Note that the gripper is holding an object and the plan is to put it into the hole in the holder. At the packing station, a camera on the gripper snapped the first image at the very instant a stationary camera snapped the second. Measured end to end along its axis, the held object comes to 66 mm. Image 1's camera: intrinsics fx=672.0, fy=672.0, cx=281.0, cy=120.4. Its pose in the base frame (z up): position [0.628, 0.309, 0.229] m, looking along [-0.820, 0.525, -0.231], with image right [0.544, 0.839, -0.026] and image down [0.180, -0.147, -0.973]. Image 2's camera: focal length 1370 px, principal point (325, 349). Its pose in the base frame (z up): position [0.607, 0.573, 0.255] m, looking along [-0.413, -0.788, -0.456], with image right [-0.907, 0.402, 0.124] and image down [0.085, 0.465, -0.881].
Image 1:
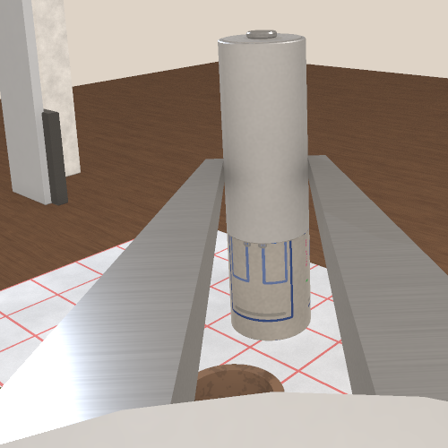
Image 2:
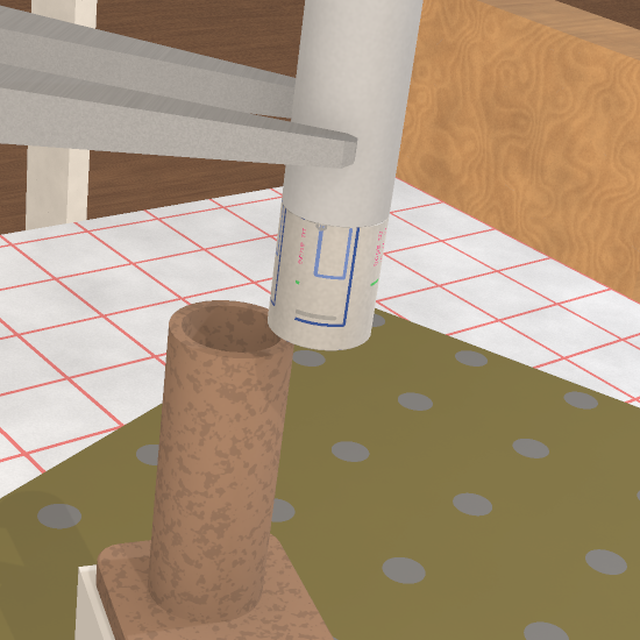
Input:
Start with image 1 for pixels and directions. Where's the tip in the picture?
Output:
(271, 320)
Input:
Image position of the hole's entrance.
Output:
(228, 396)
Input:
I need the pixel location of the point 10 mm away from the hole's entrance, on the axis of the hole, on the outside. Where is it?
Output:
(226, 353)
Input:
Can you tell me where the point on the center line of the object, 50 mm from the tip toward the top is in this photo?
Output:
(264, 108)
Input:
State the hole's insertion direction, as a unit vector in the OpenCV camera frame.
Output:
[0.03, 0.97, 0.23]
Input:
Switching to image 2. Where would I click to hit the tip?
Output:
(319, 327)
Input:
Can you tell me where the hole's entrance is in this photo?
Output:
(232, 328)
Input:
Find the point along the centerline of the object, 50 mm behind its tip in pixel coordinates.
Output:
(357, 48)
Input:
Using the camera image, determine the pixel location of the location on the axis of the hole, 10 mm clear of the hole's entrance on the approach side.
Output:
(237, 279)
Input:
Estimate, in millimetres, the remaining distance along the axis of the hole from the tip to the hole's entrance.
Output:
8 mm
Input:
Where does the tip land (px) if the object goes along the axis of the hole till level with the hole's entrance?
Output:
(313, 366)
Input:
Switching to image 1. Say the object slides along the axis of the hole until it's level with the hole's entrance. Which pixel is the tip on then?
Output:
(272, 350)
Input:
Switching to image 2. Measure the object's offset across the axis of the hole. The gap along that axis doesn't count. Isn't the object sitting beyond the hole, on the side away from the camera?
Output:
No
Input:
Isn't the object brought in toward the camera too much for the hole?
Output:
Yes
